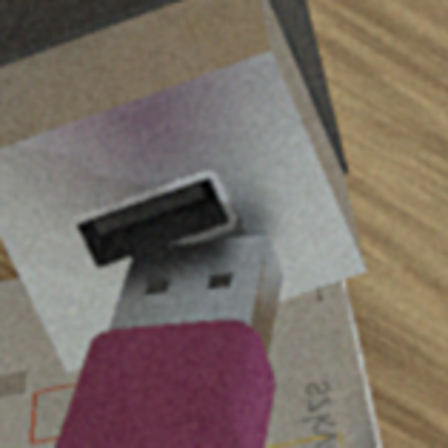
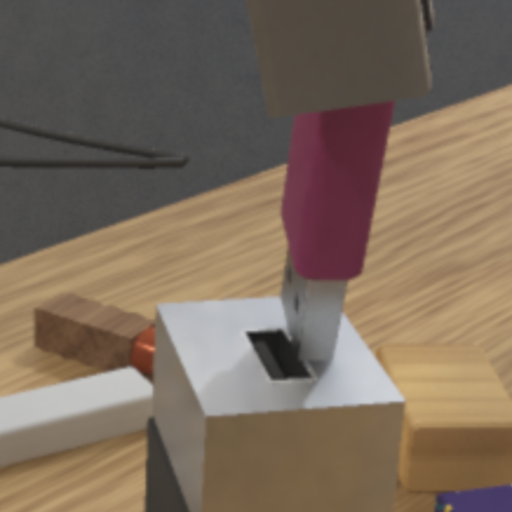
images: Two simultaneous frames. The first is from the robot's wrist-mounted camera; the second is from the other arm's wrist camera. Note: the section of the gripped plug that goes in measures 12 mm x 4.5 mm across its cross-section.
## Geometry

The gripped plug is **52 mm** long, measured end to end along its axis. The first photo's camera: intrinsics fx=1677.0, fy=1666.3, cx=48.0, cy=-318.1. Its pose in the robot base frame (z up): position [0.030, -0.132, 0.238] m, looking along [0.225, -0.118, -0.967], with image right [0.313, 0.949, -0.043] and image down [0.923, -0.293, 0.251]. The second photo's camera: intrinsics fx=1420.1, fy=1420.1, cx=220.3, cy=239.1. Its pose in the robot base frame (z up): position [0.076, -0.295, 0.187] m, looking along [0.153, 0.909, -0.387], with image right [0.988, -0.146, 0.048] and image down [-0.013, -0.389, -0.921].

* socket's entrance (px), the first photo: (153, 223)
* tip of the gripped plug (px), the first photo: (208, 262)
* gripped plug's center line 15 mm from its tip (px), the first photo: (175, 388)
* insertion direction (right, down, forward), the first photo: [0.04, -0.25, 0.97]
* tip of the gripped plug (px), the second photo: (306, 328)
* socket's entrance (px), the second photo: (277, 354)
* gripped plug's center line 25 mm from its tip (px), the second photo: (336, 146)
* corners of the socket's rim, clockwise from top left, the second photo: (244, 331), (282, 329), (312, 378), (271, 381)
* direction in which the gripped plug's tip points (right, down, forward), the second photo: [-0.09, 0.81, 0.58]
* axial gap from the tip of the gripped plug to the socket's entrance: 1.5 mm
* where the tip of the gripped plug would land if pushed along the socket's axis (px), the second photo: (305, 339)
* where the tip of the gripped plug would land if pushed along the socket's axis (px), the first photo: (207, 251)
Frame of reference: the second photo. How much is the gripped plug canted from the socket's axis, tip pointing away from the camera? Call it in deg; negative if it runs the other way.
13
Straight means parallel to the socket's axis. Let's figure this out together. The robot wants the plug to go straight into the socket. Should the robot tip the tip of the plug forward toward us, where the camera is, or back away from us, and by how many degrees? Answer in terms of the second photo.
Forward toward us, 13 degrees.
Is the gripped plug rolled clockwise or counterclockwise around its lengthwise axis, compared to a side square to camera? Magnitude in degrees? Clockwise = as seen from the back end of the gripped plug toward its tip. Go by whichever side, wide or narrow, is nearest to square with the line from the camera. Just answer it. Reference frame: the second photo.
counterclockwise, 15 deg
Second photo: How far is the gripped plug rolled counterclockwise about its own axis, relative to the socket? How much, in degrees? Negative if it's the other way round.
-6
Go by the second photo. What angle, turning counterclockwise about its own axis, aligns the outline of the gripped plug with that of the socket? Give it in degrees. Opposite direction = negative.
6
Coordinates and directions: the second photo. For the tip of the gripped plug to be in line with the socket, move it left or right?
left
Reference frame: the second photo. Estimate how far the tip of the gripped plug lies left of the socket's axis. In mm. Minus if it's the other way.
-3.0
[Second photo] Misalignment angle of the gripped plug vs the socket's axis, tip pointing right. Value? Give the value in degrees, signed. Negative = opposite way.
-4
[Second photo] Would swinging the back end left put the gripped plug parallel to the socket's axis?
yes
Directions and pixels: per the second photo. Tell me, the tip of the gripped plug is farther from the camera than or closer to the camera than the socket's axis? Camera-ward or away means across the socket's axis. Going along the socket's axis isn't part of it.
farther
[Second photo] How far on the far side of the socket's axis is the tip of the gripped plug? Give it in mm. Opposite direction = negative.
4.4
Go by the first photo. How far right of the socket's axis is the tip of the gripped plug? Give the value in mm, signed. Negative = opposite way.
4.4
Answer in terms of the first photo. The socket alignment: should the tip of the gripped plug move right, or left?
left
